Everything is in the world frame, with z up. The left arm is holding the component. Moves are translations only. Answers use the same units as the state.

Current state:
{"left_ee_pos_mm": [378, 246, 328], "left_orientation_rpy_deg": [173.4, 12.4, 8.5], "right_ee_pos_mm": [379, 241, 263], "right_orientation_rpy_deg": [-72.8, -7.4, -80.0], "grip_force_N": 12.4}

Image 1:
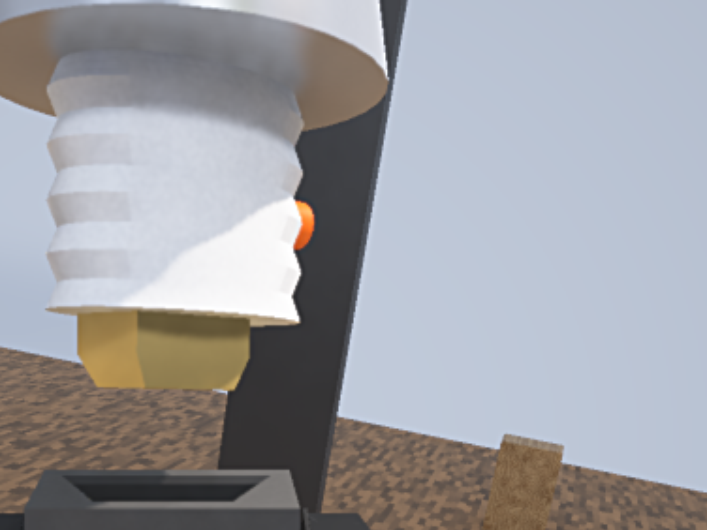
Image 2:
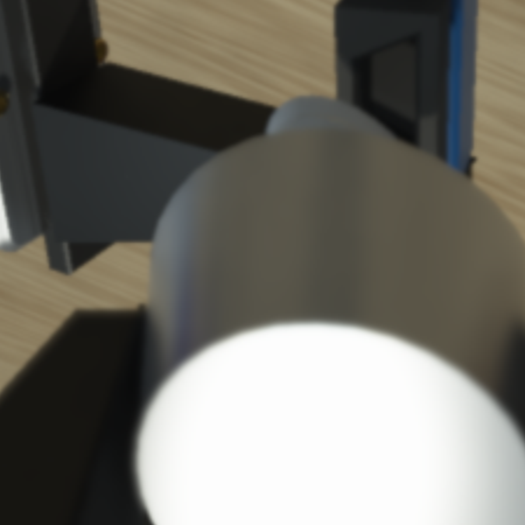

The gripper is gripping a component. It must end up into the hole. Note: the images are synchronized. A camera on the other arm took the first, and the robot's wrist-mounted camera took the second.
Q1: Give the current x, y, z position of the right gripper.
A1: [379, 241, 263]
